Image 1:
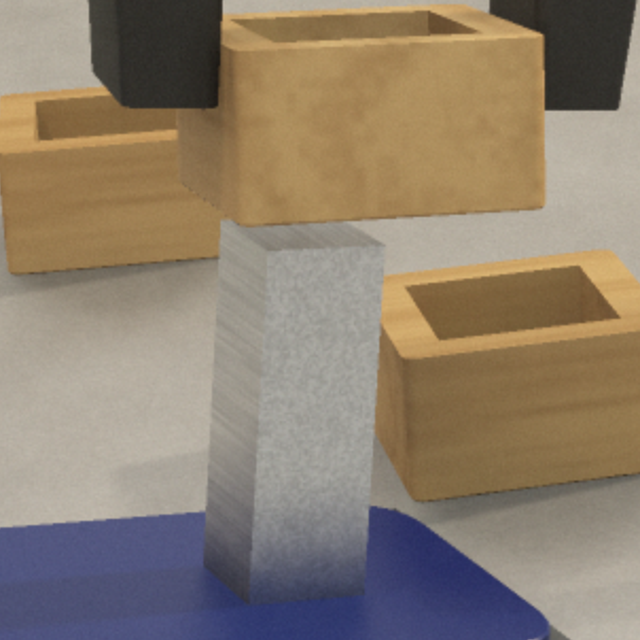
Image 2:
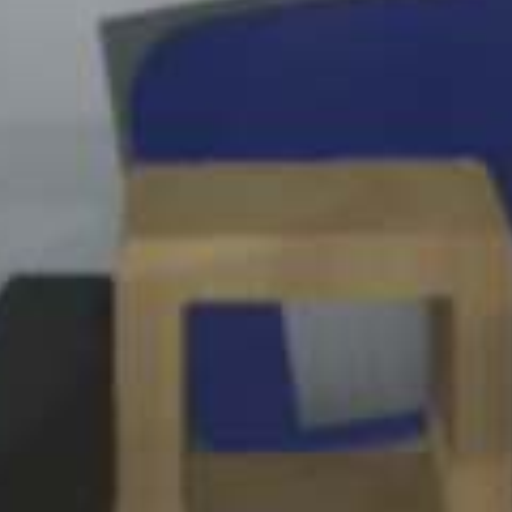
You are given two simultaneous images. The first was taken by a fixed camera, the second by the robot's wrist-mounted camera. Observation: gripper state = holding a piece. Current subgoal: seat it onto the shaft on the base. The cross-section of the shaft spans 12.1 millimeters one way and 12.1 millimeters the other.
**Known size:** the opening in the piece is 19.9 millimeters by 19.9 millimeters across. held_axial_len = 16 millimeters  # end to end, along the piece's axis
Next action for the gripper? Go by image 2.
Tilt the piece's tail end 3° left and 5° to the near side, pivoting on its leading end. Roll it 9° counterclockwise, as seen from its tail end. Shift the piece 4.5 mm right. Then push it straight on.
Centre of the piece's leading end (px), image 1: (357, 195)
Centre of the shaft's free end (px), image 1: (302, 232)
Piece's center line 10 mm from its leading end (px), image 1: (355, 90)
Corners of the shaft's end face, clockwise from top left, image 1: (220, 220), (335, 214), (385, 245), (267, 251)
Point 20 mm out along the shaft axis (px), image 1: (314, 27)
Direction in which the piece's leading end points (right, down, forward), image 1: [0.01, 0.99, 0.15]
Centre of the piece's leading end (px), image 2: (307, 335)
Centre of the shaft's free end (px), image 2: (361, 346)
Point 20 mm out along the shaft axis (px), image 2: (368, 441)
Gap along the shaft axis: 4.3 mm
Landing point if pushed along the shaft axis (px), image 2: (307, 317)
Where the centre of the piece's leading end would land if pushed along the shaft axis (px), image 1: (354, 238)
